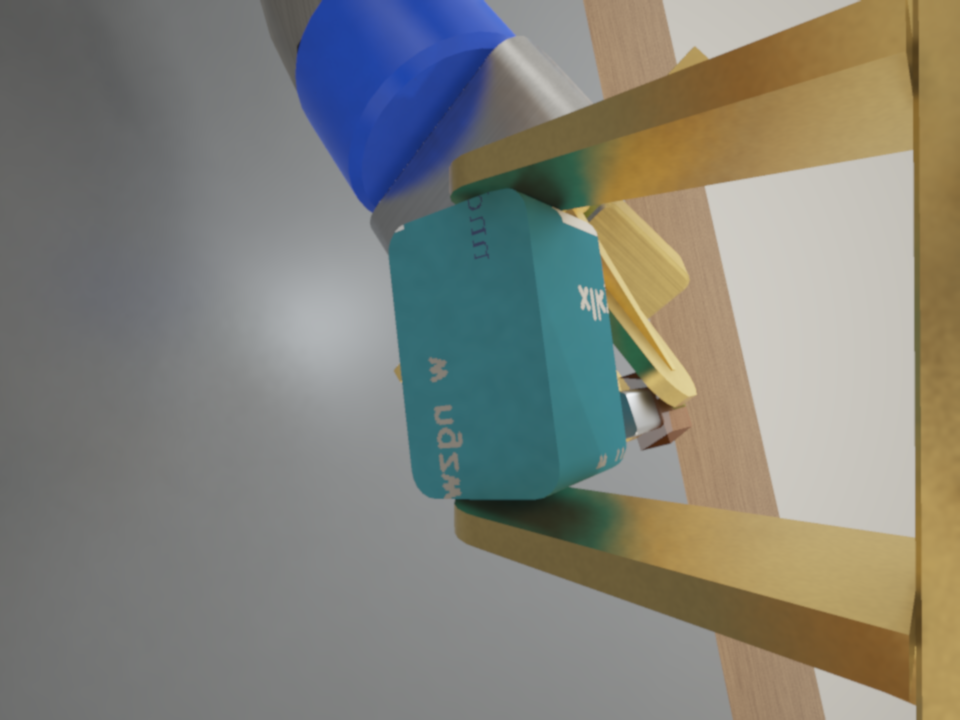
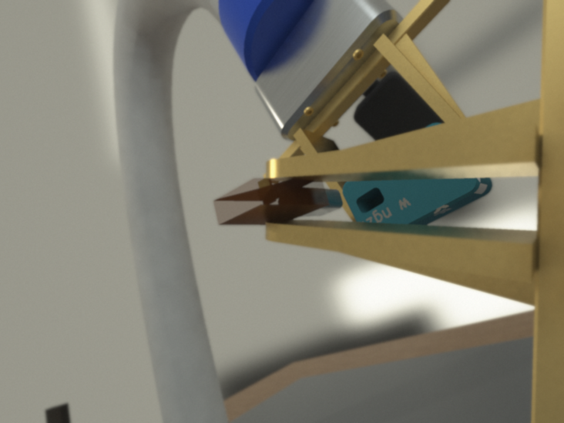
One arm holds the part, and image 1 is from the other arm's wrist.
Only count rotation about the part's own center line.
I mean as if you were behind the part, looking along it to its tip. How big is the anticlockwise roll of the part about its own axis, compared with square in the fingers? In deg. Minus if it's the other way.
20
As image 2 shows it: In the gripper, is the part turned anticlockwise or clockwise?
anticlockwise
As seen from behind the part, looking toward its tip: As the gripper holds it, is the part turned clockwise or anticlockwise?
anticlockwise
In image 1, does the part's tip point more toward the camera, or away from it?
toward
